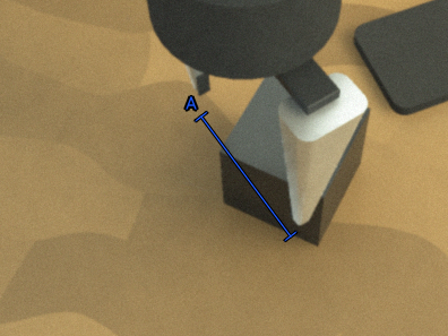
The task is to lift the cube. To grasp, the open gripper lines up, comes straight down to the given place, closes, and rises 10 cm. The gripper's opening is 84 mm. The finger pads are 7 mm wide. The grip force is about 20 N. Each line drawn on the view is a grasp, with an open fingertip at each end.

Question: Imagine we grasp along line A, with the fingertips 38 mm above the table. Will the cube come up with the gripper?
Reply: No.
